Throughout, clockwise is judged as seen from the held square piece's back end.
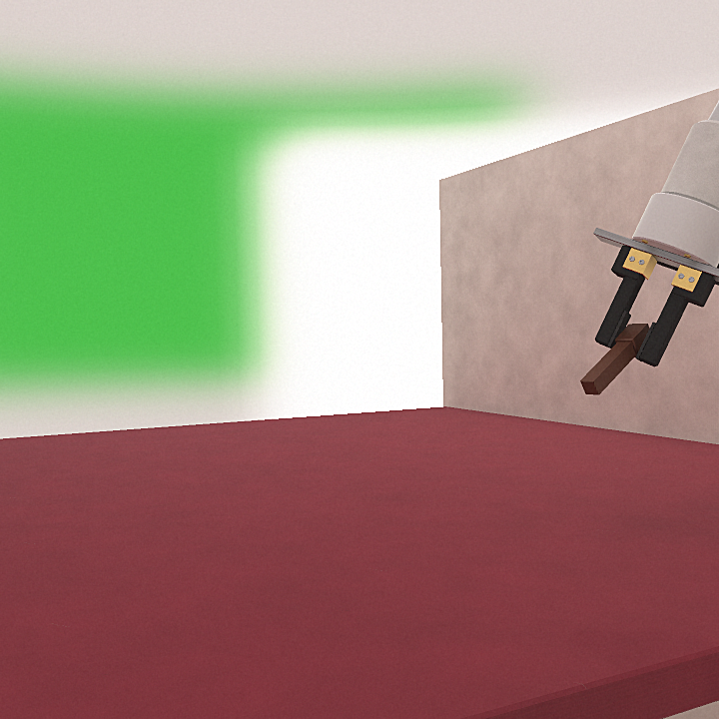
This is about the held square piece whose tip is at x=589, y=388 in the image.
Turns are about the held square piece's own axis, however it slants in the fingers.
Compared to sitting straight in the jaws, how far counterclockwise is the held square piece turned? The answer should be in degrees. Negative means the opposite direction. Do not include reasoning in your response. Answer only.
-28

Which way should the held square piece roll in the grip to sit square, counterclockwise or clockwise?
counterclockwise
